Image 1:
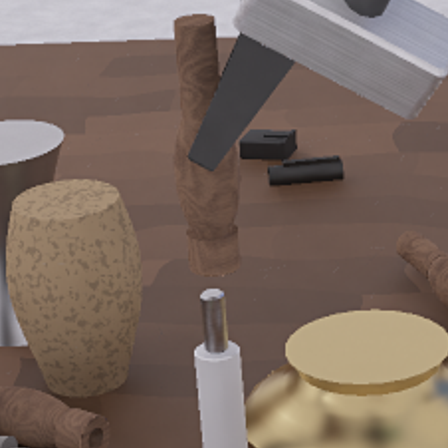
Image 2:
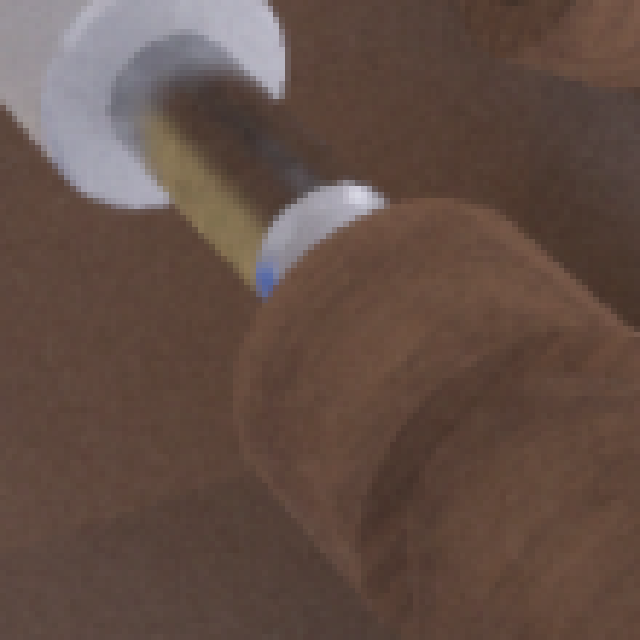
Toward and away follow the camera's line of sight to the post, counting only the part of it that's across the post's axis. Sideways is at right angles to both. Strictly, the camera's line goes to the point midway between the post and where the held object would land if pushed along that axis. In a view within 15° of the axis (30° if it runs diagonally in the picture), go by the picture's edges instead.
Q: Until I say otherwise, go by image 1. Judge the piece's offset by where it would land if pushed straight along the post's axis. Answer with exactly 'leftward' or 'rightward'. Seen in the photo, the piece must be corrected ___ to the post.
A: leftward
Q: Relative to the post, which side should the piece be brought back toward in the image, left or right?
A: Left
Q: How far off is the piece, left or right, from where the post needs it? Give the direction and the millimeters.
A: 2.0 mm right
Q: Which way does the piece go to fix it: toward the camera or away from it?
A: Away from the camera, 1.2 mm.
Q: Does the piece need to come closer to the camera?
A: No.
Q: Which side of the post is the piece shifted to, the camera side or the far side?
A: The camera side, 1.2 mm.
